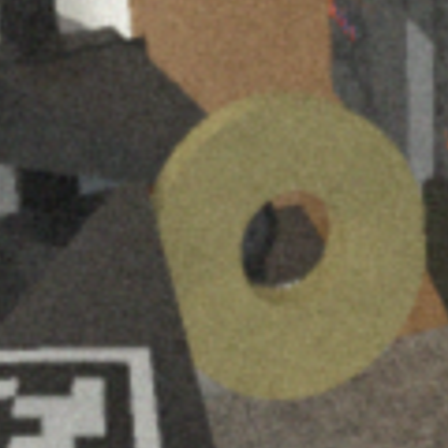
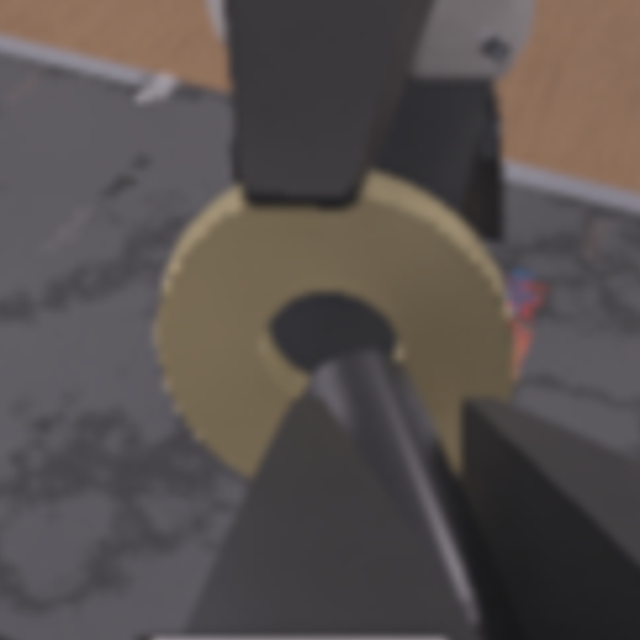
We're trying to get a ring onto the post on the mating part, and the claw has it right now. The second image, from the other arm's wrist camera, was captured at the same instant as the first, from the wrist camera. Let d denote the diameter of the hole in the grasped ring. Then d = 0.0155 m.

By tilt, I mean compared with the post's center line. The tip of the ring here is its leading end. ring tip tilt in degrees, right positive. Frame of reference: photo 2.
-14

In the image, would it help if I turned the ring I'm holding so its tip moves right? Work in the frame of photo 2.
Yes

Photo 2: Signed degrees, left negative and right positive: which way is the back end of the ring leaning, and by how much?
+14°

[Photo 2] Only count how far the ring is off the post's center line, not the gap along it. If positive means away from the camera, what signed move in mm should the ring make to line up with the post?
-4.2 mm

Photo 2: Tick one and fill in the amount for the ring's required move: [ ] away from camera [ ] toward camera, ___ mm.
Toward camera, 4.2 mm

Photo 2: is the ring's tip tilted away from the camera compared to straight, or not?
no
